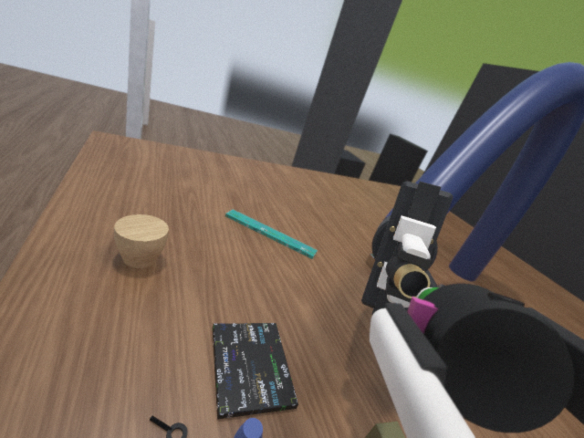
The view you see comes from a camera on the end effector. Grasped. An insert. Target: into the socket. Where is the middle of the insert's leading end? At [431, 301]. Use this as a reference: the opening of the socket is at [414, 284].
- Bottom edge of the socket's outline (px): [413, 296]
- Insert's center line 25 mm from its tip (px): [445, 315]
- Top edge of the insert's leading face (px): [431, 287]
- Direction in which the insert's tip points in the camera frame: [0.20, 0.01, 0.98]
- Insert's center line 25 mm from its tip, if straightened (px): [456, 327]
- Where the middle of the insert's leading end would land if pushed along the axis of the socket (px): [414, 283]
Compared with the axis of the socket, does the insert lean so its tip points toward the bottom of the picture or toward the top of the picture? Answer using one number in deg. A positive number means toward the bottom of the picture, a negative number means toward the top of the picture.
11
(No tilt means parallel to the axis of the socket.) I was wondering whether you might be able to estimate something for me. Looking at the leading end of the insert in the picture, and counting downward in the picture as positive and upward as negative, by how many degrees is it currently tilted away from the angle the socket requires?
+11°
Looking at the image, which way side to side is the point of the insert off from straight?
Right
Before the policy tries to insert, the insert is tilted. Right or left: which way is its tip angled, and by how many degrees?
Right, 10 degrees
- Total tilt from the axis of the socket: 15°
